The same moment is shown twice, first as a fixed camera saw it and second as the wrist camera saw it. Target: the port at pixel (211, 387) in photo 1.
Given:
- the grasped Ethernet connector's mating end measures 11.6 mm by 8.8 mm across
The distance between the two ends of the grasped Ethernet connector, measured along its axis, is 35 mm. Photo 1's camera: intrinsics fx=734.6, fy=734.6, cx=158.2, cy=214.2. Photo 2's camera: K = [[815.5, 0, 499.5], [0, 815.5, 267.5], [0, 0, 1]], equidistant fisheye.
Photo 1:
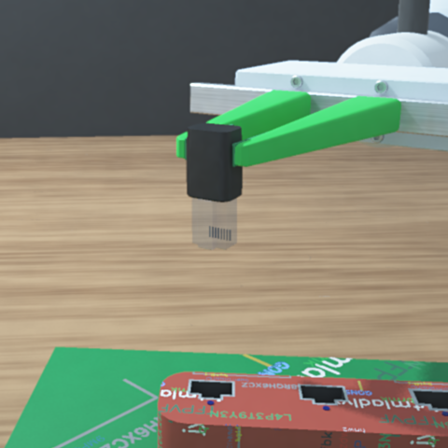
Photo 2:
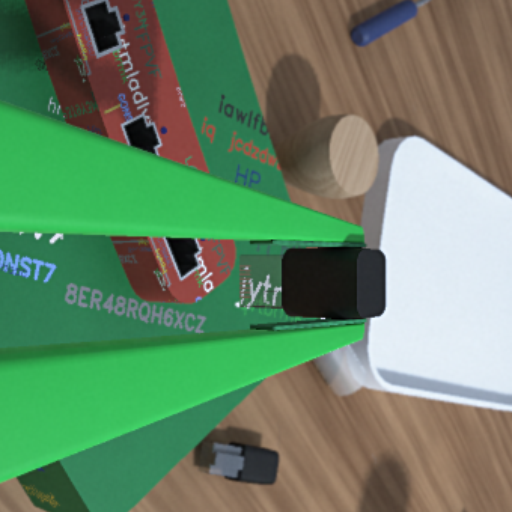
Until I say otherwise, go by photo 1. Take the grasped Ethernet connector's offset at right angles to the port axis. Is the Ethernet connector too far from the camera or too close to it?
Too far from the camera, by 15 mm.

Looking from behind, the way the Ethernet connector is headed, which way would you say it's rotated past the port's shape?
Clockwise.

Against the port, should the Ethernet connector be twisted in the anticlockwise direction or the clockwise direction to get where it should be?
anticlockwise

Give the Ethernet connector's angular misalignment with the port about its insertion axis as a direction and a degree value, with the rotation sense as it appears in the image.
clockwise 29 deg
